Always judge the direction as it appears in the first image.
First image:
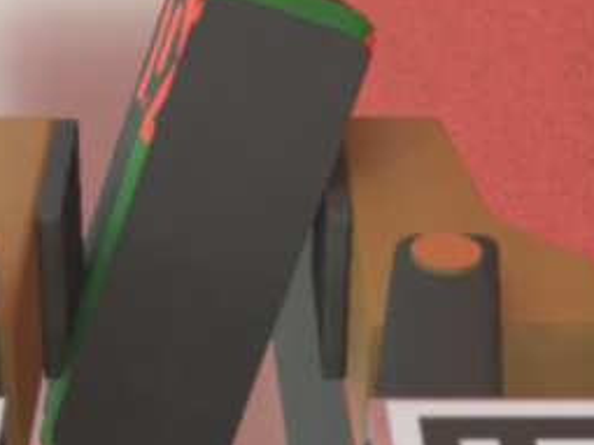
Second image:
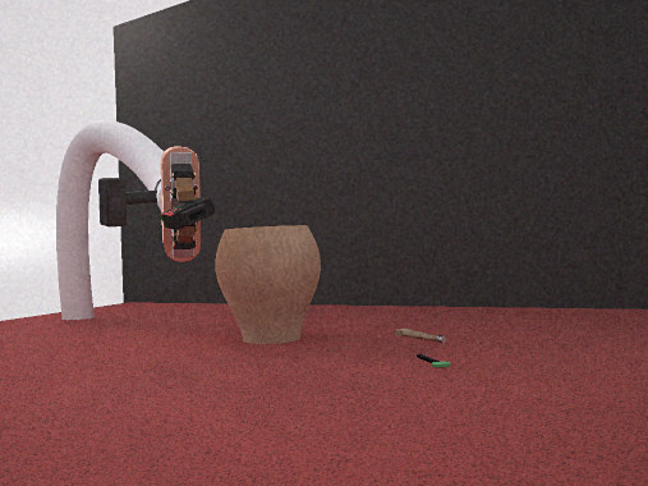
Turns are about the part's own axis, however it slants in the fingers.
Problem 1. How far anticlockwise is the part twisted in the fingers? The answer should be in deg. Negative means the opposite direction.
-19

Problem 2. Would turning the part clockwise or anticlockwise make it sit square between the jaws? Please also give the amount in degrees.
19 degrees anticlockwise
